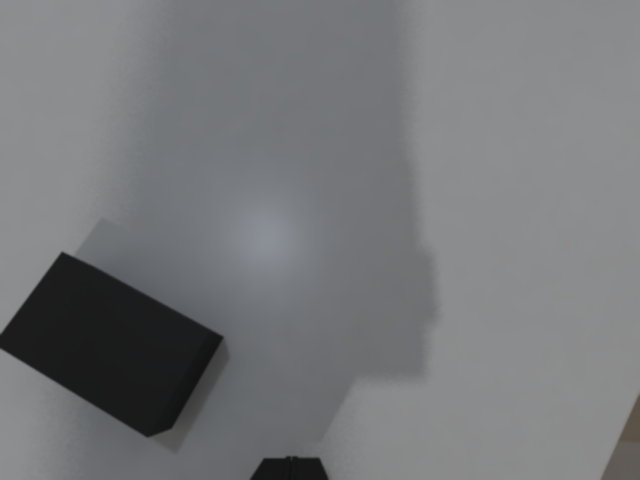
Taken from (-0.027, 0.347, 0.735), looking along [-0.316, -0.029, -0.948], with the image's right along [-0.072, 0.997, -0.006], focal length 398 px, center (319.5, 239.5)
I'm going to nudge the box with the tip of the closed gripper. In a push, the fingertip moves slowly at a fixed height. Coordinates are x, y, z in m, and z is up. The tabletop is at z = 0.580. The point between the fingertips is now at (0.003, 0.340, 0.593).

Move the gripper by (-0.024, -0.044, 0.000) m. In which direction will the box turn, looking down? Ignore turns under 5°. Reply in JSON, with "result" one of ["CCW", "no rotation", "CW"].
{"result": "no rotation"}

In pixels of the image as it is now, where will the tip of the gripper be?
(168, 381)

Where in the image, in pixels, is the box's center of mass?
(116, 340)

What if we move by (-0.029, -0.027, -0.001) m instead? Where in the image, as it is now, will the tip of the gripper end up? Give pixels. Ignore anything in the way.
(221, 369)
